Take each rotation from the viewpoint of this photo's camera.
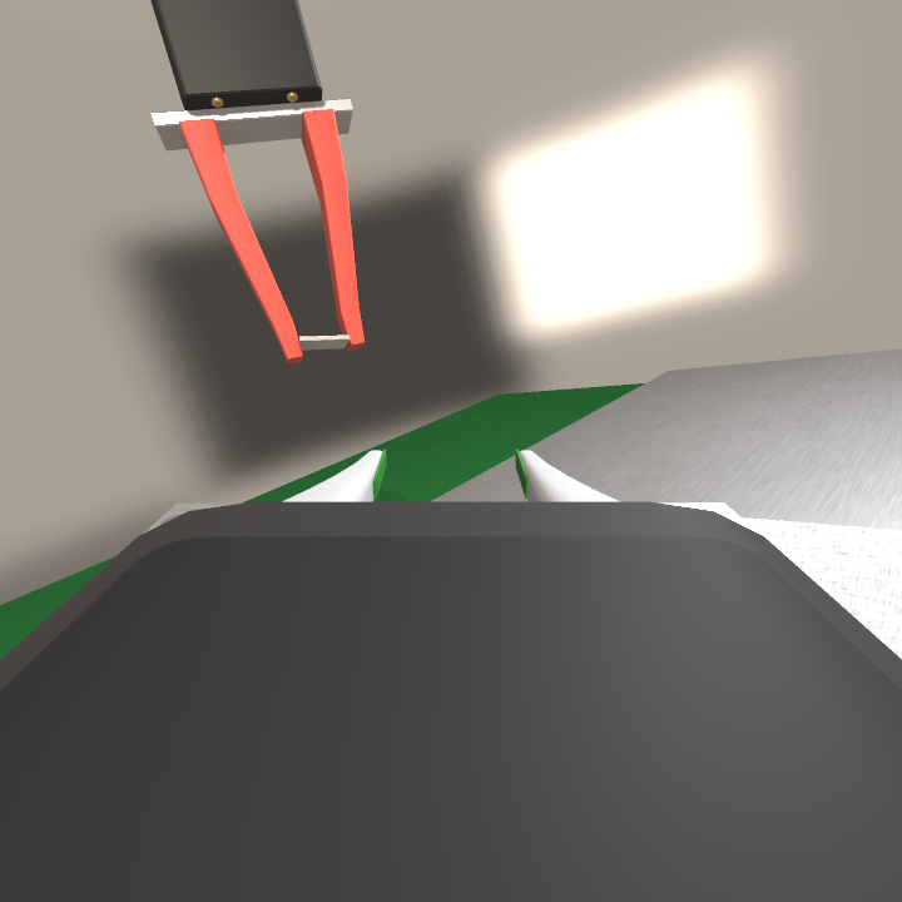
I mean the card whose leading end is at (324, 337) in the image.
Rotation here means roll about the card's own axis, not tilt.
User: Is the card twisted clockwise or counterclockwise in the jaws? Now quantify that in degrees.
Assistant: 10 degrees clockwise
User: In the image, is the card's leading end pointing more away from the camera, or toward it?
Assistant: Toward
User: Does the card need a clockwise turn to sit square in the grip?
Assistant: No
